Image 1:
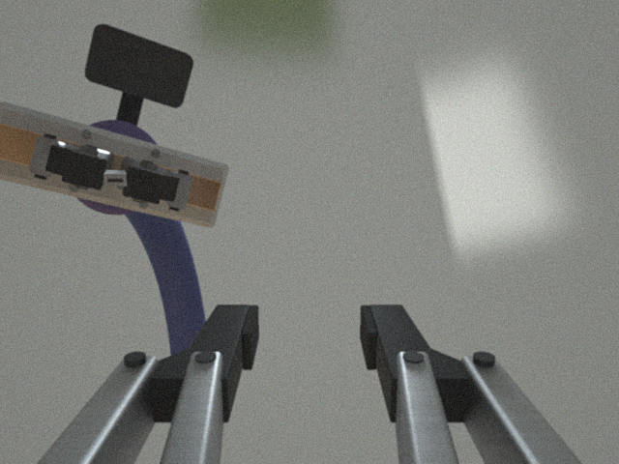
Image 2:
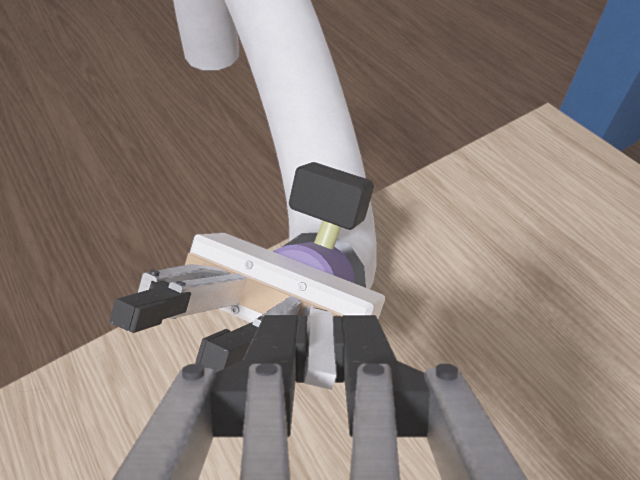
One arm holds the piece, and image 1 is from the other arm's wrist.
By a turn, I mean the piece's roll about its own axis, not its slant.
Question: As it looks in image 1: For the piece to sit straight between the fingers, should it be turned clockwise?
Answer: yes
